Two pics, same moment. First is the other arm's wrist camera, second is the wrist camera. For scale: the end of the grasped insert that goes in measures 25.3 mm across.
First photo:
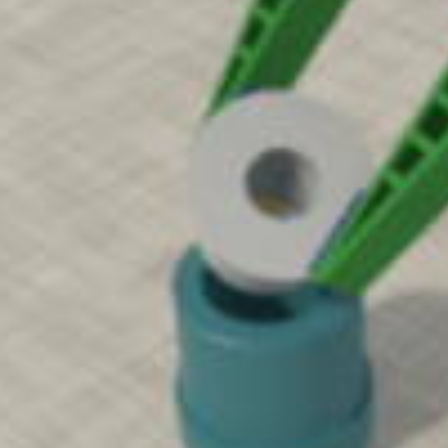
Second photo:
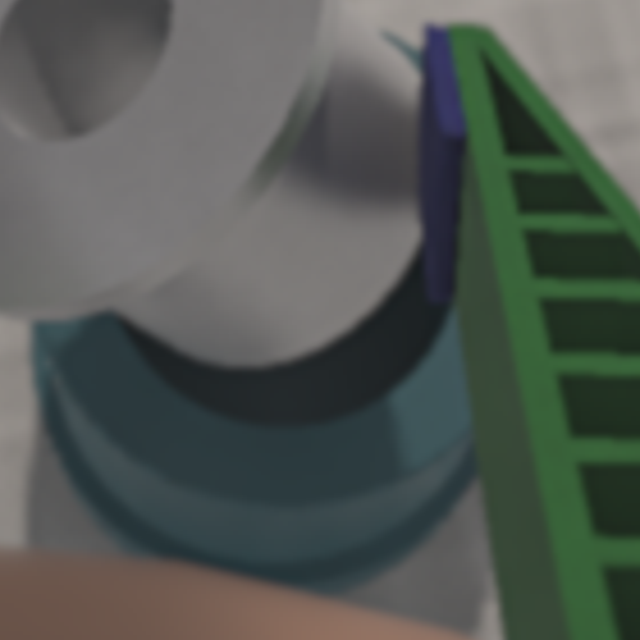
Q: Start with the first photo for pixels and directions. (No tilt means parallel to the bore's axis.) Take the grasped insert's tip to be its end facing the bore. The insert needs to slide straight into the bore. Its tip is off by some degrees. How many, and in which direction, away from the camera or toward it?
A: 31.6 degrees, away from the camera.
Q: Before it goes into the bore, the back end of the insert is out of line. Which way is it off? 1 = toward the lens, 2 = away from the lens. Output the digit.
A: 1
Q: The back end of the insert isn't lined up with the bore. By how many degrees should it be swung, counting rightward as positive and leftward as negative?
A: -9.1°
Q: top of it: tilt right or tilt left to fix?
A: left
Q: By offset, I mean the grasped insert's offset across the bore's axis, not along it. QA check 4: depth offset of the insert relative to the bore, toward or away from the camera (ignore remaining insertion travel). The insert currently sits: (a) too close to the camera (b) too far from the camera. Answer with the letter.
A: a
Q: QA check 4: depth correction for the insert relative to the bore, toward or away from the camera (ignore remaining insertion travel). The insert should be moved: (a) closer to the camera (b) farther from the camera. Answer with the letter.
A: b
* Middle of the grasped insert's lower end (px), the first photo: (263, 228)
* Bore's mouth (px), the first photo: (267, 277)
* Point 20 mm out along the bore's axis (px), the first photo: (262, 197)
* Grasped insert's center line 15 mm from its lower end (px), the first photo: (275, 201)
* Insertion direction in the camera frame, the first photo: [0.07, 0.68, 0.73]
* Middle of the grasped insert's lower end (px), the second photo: (275, 187)
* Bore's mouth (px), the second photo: (284, 248)
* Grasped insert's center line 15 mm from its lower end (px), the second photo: (156, 98)
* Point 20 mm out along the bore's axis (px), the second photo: (293, 169)
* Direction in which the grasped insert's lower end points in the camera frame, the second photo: [0.49, 0.47, 0.74]
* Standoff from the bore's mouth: 14 mm
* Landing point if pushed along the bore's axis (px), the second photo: (270, 238)
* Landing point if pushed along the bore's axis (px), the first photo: (267, 282)
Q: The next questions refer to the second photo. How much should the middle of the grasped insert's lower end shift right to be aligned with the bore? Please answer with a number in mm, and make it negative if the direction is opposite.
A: 1
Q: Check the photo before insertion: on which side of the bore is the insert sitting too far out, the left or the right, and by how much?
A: The left, 1 mm
